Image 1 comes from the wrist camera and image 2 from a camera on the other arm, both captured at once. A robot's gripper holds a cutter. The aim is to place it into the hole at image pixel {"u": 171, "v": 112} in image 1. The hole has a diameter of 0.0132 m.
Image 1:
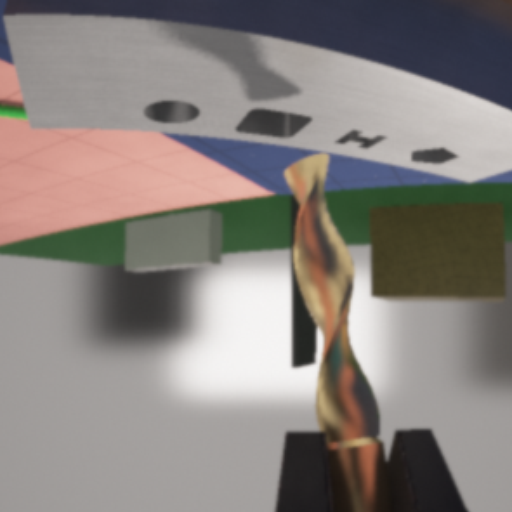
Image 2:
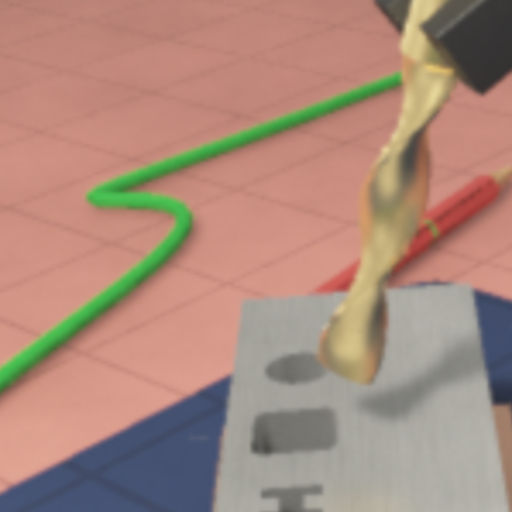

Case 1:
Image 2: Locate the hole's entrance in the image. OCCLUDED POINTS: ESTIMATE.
(298, 368)
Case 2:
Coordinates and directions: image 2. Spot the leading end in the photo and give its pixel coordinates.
(345, 370)
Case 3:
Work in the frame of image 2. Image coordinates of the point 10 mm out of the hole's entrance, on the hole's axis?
(294, 322)
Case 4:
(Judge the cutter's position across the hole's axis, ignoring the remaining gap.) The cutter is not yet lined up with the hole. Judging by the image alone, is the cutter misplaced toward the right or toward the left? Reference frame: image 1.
Toward the right
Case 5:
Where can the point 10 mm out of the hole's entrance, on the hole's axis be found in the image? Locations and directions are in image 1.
(169, 151)
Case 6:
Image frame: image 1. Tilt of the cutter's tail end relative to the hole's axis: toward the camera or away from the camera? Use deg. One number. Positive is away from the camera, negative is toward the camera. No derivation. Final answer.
-17
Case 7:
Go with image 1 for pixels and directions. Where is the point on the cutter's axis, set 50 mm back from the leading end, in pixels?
(344, 388)
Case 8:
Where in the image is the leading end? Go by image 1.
(306, 165)
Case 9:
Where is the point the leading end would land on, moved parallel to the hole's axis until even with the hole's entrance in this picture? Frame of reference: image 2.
(350, 437)
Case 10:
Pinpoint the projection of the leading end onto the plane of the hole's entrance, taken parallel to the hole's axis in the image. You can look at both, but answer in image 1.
(305, 111)
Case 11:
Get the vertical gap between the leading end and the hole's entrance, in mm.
13.6 mm
